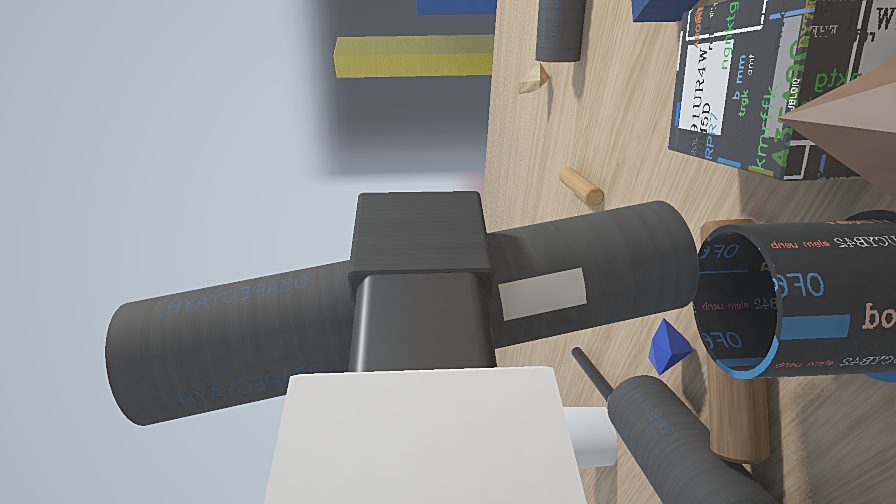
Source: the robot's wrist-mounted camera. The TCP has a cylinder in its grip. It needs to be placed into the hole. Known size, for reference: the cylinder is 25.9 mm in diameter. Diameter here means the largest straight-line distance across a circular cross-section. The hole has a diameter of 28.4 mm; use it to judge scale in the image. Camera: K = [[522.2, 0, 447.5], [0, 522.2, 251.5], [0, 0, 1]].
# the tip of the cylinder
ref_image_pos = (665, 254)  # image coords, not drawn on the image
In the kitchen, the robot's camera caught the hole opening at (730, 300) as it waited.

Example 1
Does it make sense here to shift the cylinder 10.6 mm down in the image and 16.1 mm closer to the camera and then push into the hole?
Not yet. Swing the cylinder's rear end 9° up in the image and 3° farther from the camera, pivoting on its tip. Then make that move, and guide it straight in.

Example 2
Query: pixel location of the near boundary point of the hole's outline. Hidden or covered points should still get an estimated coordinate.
(776, 303)

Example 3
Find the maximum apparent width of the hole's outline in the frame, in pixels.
141

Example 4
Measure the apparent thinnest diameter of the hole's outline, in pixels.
81

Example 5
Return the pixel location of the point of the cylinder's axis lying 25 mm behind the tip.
(564, 275)

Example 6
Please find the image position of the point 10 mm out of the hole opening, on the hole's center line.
(682, 302)

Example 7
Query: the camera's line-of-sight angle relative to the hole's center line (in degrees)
59

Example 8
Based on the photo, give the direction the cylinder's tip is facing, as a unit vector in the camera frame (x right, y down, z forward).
[0.98, -0.19, 0.11]

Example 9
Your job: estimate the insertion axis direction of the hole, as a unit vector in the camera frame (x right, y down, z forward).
[1.00, -0.03, 0.04]

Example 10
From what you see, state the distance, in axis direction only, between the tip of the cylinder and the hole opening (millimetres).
5.4

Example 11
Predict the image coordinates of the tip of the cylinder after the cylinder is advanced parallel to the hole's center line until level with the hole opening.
(687, 253)

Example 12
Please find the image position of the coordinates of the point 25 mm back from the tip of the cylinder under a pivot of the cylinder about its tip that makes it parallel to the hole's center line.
(560, 258)
